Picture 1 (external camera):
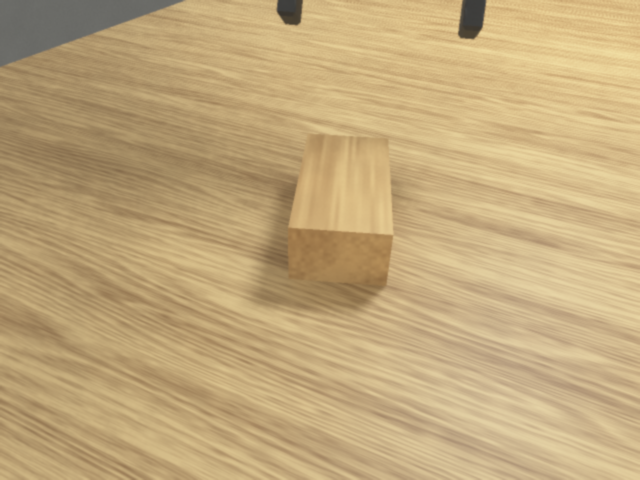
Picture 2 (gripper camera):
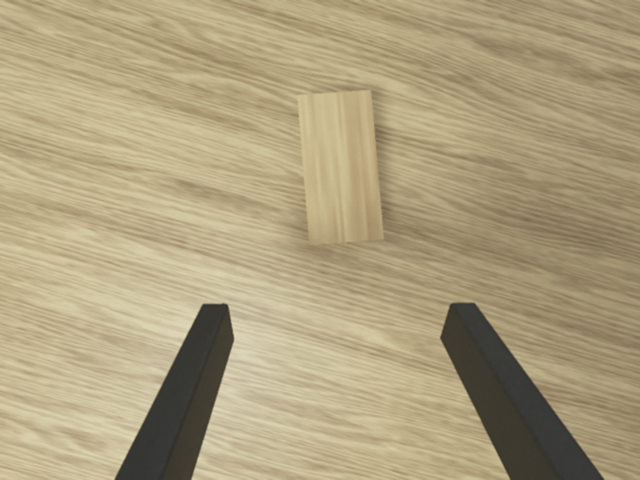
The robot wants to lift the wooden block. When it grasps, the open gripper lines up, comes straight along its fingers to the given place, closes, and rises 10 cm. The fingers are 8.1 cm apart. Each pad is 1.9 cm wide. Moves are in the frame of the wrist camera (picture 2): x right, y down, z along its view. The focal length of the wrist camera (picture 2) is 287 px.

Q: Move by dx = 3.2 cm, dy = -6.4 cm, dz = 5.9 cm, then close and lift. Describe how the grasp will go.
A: A finger hits the wooden block on the way in.

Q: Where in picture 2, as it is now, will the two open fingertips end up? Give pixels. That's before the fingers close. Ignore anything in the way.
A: (318, 182) and (454, 183)

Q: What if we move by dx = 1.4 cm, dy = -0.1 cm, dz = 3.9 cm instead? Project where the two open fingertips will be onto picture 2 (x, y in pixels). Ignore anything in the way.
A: (283, 297) and (437, 297)

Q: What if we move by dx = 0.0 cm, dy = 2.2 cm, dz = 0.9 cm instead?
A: (239, 366) and (434, 364)

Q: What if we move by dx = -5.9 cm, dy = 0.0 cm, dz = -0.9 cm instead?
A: (56, 327) and (288, 325)

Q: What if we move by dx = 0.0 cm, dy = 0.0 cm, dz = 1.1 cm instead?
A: (240, 312) and (431, 311)

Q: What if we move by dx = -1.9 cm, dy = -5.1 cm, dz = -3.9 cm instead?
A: (109, 156) and (435, 159)

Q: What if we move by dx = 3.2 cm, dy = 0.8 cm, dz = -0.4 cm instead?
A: (317, 344) and (533, 342)

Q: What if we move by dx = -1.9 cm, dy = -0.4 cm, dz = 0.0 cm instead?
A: (183, 308) and (393, 307)
